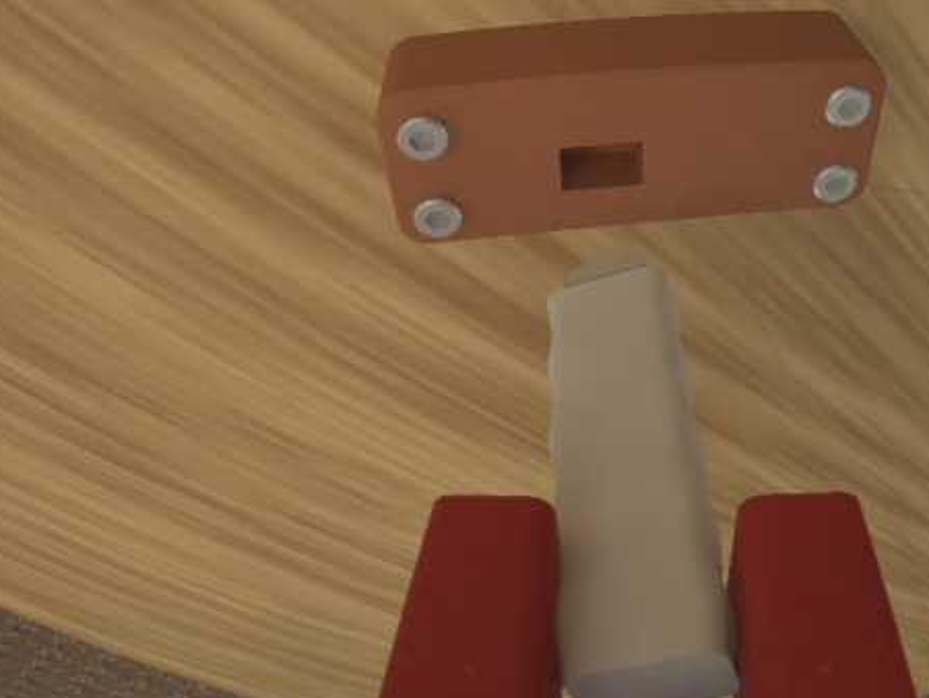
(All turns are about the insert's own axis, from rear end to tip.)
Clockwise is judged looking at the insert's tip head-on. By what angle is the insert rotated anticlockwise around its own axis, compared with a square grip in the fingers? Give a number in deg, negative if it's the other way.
-15
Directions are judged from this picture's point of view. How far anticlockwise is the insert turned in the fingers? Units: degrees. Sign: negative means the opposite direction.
15
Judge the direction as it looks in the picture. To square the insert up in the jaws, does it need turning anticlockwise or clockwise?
Clockwise
